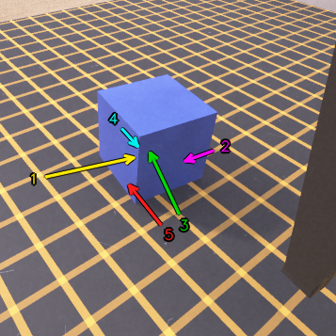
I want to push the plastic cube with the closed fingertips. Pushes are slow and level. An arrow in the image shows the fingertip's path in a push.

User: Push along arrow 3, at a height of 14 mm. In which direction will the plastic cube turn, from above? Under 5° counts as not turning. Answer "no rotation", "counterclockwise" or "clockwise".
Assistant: no rotation
